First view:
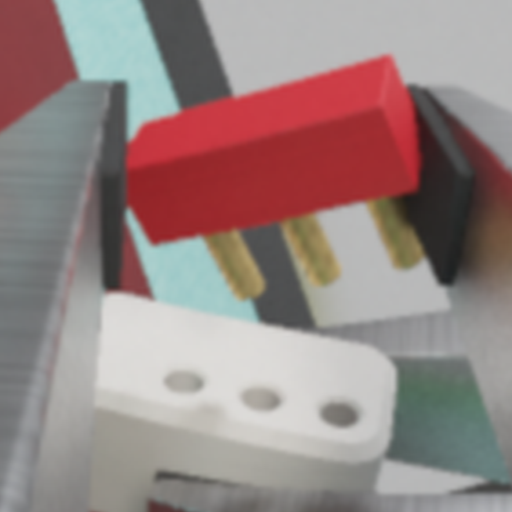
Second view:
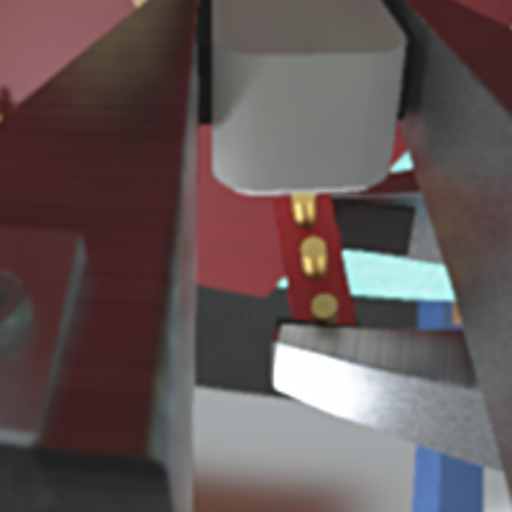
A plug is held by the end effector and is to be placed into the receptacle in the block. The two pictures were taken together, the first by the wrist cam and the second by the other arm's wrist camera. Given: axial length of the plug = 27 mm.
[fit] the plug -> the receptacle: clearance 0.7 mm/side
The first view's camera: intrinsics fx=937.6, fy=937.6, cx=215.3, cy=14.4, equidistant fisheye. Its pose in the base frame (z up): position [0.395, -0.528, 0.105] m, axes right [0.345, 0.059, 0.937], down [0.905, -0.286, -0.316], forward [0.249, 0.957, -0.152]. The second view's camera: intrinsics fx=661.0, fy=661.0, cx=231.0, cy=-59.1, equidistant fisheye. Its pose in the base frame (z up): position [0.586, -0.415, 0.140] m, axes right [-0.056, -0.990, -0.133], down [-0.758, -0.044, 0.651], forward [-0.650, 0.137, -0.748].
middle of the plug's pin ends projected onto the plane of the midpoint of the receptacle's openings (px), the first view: (301, 399)
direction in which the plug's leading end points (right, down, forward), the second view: [-0.14, -0.72, -0.69]
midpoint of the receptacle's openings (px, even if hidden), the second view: (324, 134)

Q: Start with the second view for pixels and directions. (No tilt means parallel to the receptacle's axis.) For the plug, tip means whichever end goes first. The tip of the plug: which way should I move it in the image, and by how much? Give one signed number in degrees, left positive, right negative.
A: -4°

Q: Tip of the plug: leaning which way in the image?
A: Left

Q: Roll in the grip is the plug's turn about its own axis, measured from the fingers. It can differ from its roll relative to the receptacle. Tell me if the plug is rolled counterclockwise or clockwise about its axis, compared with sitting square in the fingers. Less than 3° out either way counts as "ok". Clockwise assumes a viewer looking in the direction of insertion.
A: clockwise
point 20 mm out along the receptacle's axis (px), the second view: (316, 218)
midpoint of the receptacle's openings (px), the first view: (261, 395)
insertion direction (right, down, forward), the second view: [0.01, -0.97, -0.25]

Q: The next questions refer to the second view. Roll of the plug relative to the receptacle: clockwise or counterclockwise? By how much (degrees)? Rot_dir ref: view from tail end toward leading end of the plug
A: 3° clockwise
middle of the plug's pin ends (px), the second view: (313, 248)
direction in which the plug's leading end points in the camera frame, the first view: [0.41, 0.86, 0.31]

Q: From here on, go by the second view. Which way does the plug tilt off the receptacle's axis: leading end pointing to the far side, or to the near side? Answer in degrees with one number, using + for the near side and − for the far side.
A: 30

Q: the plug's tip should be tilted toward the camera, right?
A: no

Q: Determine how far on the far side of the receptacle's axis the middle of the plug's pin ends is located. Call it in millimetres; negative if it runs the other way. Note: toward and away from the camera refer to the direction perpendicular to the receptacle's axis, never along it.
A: -6.2

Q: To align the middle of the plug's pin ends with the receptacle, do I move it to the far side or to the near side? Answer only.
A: far side
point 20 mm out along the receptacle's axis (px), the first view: (279, 287)
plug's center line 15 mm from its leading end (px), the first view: (285, 192)
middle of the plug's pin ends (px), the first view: (326, 275)
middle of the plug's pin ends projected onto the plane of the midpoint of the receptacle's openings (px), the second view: (322, 152)

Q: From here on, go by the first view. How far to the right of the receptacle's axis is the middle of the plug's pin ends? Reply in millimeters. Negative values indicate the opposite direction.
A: 6.1

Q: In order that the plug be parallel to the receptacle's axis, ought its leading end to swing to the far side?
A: no

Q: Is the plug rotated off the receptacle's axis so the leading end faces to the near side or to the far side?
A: far side
